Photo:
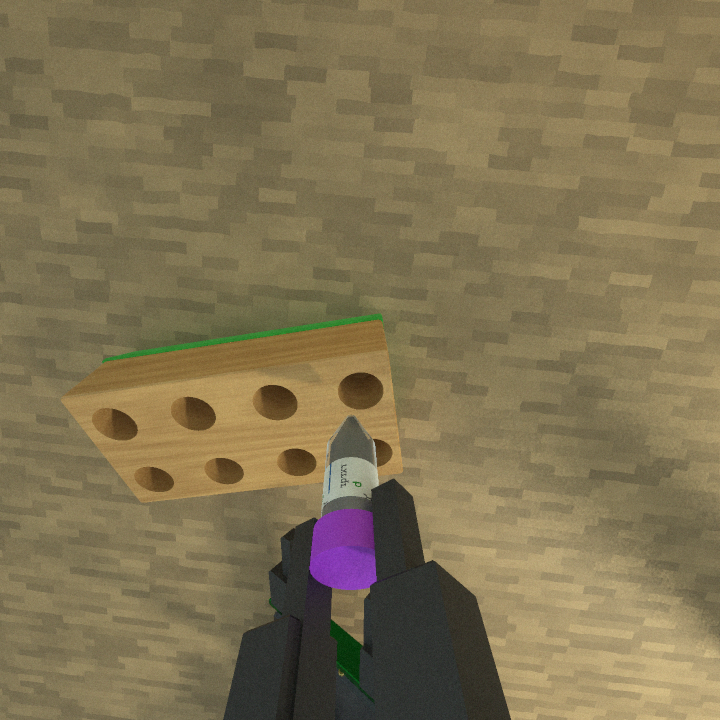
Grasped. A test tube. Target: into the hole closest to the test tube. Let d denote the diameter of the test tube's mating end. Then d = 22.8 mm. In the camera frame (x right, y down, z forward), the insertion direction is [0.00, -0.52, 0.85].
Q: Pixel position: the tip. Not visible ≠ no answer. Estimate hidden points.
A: (351, 418)
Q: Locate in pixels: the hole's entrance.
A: (360, 391)
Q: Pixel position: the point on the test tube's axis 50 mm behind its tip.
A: (351, 502)
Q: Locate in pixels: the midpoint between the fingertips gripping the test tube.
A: (352, 509)
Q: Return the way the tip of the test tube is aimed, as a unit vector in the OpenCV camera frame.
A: [0.00, -0.52, 0.85]
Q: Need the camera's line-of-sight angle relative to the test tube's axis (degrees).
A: 41°
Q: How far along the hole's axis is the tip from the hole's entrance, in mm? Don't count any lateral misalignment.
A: 19.0 mm
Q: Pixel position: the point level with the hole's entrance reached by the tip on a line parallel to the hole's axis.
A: (351, 396)
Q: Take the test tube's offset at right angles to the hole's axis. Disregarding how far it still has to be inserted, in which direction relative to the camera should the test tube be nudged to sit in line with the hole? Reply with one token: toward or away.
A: toward
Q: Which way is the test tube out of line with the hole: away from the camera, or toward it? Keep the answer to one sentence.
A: It is out of line away from the camera.
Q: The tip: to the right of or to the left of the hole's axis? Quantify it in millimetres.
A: Left, 5.5 mm
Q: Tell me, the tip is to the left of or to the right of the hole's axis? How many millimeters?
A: Left, 5.5 mm
